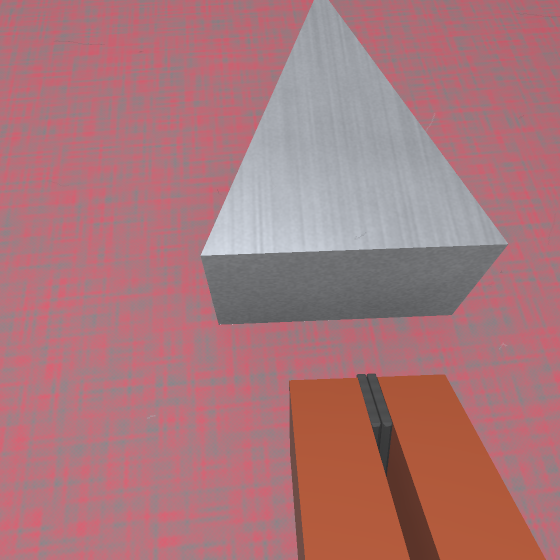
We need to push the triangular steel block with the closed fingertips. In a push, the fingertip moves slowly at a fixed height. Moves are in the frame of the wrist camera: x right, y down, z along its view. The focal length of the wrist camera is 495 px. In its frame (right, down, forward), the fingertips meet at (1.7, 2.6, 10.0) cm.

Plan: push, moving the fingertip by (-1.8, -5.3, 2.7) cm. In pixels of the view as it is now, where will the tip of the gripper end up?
(276, 177)

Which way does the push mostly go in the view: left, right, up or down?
up

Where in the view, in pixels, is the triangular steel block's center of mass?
(332, 191)

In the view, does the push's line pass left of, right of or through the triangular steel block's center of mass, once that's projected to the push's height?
Left of it

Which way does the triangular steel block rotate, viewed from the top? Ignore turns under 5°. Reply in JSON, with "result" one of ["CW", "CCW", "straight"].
{"result": "CW"}
